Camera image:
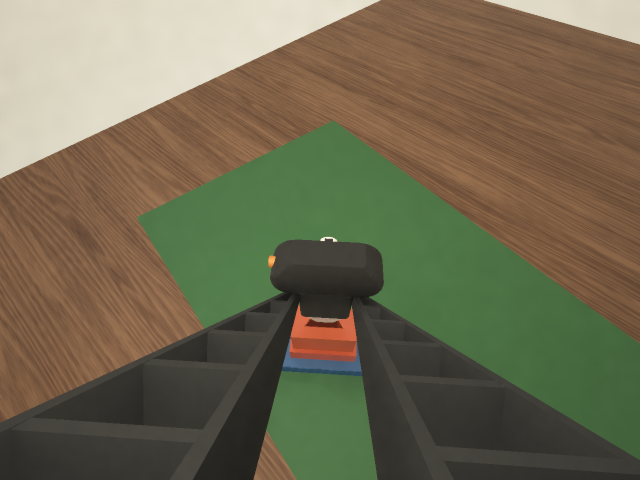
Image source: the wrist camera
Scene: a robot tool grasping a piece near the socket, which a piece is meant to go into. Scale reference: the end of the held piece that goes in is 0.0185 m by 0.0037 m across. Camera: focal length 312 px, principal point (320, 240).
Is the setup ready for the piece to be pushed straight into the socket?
Yes. It's lined up and straight, so guide it straight in.
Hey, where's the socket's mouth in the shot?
(324, 322)
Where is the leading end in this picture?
(324, 320)
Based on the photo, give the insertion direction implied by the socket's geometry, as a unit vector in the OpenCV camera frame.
[-0.01, 0.57, 0.82]
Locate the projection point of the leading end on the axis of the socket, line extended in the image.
(324, 320)
